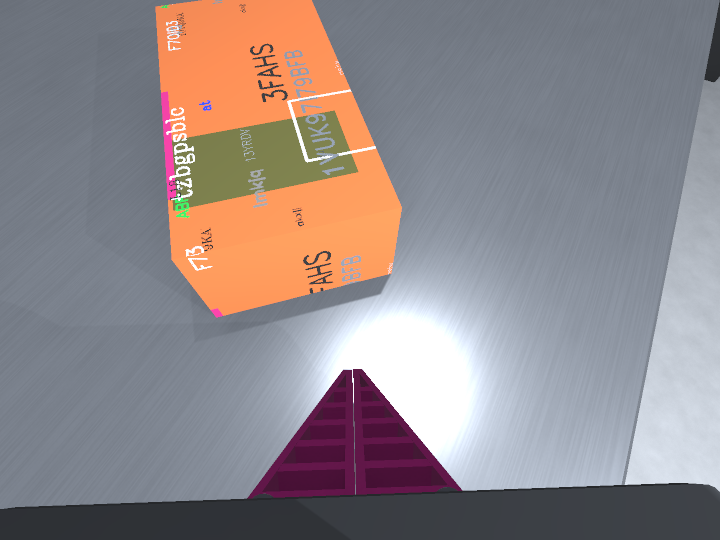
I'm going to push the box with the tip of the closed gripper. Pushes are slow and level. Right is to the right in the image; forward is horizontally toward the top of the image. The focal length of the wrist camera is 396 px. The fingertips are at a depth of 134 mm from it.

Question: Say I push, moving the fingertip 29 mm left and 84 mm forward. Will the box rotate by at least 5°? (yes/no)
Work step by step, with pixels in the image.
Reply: The push goes from (353, 389) to (290, 196).
In the image, it goes mostly up.
The center of mass is at (266, 132). Projected to the push's height, it's at (268, 141).
The push's line passes through the center of mass.
Pushing up, through the center of mass, slides it with almost no turn.
Answer: no

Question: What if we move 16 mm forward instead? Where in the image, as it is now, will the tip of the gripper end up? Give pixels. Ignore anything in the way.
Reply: (353, 345)

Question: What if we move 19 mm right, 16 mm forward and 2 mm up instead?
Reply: (406, 343)
